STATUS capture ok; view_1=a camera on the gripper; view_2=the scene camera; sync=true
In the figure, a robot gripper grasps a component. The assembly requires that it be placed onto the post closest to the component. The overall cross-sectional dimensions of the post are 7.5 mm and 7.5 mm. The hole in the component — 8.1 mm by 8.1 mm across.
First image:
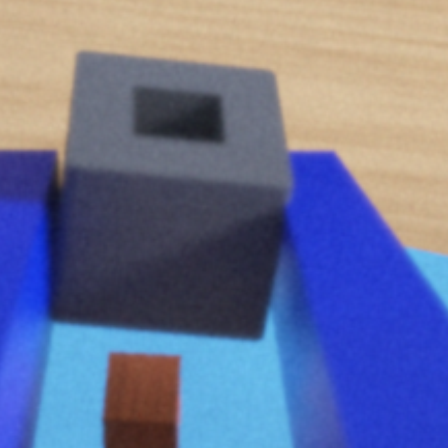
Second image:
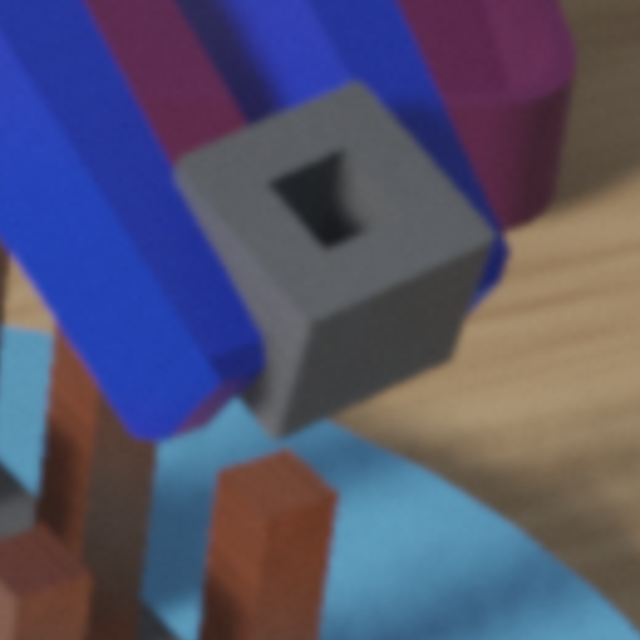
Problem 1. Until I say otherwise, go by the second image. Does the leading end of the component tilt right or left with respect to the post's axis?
left

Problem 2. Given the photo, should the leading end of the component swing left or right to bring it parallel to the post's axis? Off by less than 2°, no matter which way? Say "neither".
right

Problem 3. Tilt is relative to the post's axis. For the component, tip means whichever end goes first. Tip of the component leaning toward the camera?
No

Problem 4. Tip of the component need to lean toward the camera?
Yes

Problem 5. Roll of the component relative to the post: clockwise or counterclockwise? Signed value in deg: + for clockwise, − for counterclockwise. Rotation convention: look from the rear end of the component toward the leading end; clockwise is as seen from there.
-3.2

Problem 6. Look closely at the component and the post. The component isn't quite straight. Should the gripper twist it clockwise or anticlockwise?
clockwise

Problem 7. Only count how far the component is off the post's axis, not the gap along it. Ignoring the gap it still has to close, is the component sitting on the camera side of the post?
Yes

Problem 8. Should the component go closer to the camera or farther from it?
Farther
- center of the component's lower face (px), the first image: (155, 264)
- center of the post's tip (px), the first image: (142, 386)
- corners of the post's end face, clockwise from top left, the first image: (108, 351), (181, 354), (177, 422), (101, 418)
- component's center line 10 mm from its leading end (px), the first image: (169, 175)
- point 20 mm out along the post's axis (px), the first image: (140, 263)
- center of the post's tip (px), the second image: (278, 482)
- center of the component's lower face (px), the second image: (299, 322)
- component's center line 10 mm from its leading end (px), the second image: (320, 248)
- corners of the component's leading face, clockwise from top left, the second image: (141, 284), (323, 202), (457, 360), (274, 445)
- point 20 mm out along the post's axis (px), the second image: (304, 292)
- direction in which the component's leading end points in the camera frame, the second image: [-0.06, 0.64, 0.76]
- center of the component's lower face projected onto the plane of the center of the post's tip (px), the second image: (275, 494)
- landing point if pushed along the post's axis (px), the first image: (155, 374)

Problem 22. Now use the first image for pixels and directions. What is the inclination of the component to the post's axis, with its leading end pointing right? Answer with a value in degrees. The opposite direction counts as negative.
-7.3

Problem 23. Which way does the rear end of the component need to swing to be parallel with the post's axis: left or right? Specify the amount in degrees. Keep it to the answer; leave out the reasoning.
left, 7.3°
